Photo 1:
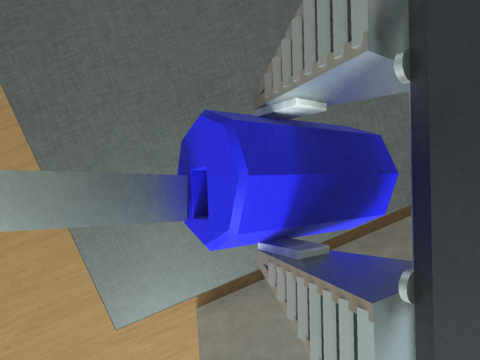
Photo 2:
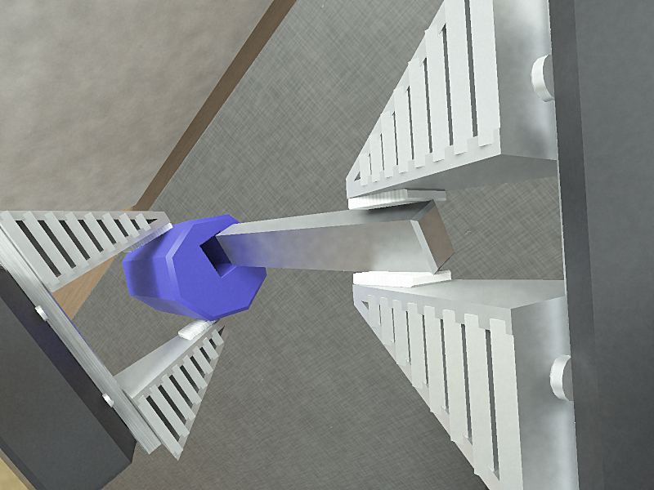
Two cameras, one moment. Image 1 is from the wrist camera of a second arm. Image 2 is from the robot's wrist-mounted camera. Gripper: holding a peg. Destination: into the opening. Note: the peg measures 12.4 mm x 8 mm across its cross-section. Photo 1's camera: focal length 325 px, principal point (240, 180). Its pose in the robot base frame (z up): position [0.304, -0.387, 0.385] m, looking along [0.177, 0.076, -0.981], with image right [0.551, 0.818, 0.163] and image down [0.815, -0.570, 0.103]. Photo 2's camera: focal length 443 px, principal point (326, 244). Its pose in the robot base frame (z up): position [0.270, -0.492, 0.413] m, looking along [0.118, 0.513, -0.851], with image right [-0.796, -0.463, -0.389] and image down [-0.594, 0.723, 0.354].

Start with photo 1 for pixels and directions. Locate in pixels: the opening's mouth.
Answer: (199, 193)
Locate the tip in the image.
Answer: (183, 197)
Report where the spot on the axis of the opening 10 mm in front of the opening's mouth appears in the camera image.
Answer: (164, 195)
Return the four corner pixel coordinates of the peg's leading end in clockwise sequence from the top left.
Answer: (179, 179), (188, 178), (188, 217), (178, 215)
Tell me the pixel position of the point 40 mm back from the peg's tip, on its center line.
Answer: (10, 200)
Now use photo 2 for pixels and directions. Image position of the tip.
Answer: (232, 244)
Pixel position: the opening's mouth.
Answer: (220, 254)
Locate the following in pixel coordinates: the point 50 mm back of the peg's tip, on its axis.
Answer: (314, 241)
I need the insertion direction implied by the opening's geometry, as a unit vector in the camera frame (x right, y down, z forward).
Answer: [-0.60, 0.06, 0.79]
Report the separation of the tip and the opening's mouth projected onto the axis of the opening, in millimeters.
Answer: 2.7 mm
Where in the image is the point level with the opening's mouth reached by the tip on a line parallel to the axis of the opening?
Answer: (228, 245)
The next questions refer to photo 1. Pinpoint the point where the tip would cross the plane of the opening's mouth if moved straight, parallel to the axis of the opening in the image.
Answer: (192, 197)
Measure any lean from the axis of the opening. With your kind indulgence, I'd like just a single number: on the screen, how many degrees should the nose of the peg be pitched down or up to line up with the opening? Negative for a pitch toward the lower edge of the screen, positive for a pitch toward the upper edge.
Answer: +2°
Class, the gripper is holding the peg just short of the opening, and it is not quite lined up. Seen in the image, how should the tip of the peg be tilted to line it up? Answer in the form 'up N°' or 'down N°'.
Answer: up 2°
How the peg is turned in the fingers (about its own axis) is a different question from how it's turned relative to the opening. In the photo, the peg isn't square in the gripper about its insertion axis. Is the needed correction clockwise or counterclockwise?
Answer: Clockwise
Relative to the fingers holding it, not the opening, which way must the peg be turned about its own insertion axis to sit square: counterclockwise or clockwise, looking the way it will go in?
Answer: Clockwise
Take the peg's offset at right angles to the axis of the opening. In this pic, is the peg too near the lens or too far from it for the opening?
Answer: Too far
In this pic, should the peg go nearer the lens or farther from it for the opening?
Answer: Nearer
